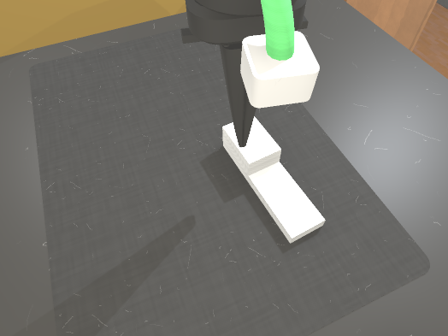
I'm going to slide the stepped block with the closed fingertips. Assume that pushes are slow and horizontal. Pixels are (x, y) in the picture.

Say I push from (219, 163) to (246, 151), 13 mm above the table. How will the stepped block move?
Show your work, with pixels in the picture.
In the picture, it goes mostly right.
The center of mass is at (260, 163).
The push's line passes above the center of mass.
Pushing right, above the center of mass, turns it clockwise.
Answer: It slides, and turns clockwise by about 15° (seen from above).
